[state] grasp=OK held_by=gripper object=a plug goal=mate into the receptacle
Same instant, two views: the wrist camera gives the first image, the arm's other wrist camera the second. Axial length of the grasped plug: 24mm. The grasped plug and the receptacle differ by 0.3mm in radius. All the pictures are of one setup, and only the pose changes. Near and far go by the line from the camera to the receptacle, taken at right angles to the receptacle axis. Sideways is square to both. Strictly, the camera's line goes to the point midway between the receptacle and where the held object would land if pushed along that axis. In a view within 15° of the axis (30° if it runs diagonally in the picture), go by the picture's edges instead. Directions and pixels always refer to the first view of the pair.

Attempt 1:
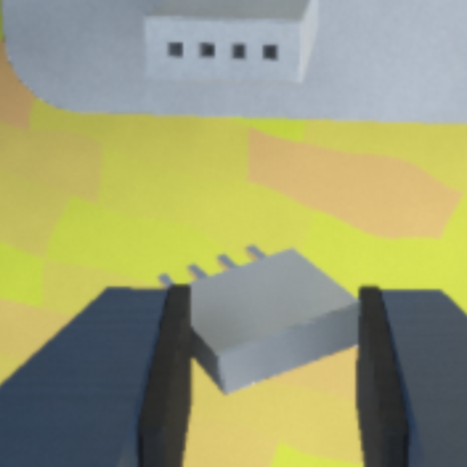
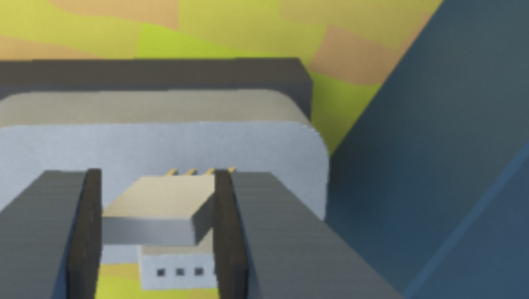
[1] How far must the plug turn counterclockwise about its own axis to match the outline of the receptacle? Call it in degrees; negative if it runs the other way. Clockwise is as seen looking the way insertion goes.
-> -11
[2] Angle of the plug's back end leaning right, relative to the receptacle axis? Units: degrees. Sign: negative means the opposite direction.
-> 25
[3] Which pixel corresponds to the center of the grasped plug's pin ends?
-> (206, 264)

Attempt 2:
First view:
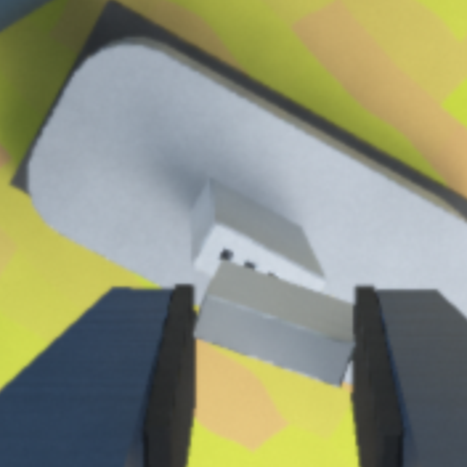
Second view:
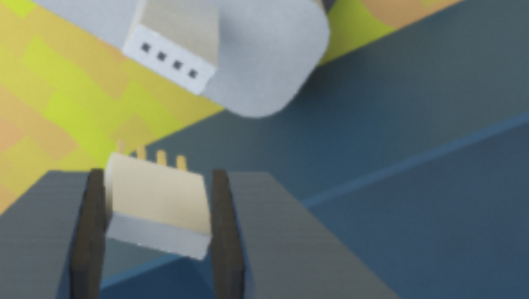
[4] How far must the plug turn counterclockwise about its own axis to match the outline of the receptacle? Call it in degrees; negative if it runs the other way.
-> -11
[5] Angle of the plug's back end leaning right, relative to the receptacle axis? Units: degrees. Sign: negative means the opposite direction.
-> -8
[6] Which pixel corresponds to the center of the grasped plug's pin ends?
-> (286, 285)

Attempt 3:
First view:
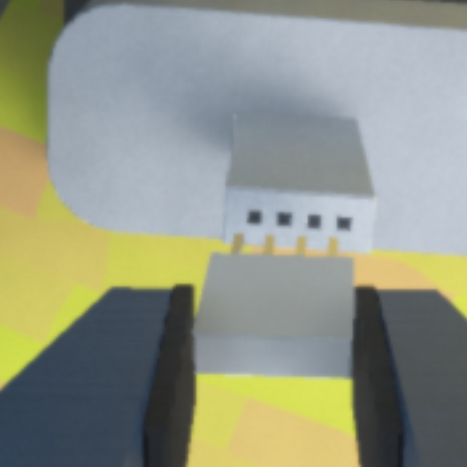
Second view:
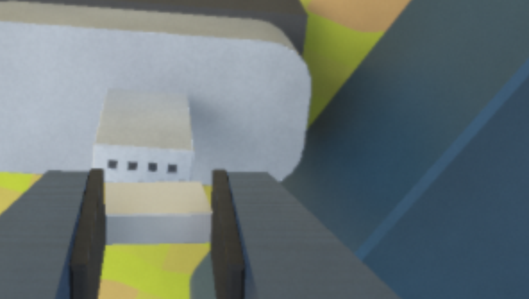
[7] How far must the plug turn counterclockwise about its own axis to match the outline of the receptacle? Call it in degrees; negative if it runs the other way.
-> -4
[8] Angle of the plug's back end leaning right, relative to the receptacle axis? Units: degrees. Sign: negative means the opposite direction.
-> -4
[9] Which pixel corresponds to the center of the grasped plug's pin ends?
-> (286, 239)
